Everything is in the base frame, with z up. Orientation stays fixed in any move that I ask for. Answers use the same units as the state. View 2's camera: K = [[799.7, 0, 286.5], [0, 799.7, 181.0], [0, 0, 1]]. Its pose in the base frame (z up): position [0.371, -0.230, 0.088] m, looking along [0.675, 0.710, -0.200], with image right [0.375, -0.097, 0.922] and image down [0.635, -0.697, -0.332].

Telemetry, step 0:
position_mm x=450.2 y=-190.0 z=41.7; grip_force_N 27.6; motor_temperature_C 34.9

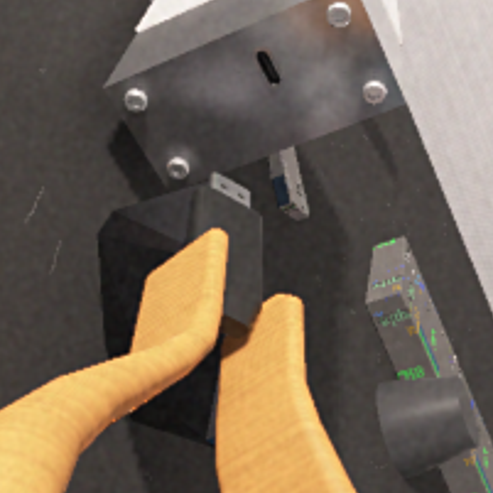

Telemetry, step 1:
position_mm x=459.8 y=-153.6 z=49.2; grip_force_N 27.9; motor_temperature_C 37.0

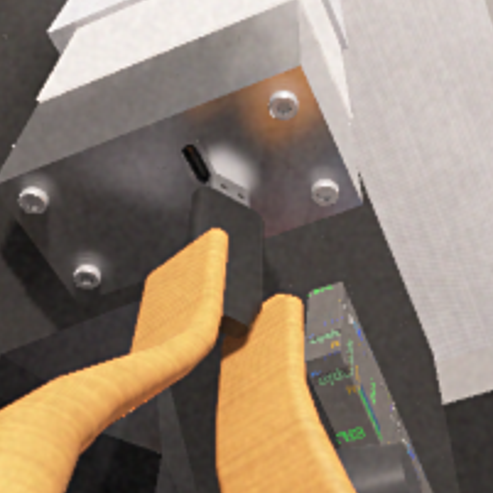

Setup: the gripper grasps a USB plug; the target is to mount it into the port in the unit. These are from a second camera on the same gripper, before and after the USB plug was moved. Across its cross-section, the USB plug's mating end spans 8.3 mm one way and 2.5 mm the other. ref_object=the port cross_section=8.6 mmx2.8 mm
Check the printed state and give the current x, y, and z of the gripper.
x=459.8 y=-153.6 z=49.2
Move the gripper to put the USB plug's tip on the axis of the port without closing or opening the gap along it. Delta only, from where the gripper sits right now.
x=-6.0 y=1.4 z=-3.4
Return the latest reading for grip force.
27.9 N
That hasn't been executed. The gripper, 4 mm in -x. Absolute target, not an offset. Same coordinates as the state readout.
x=455.8 y=-153.6 z=49.2
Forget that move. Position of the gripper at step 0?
x=450.2 y=-190.0 z=41.7
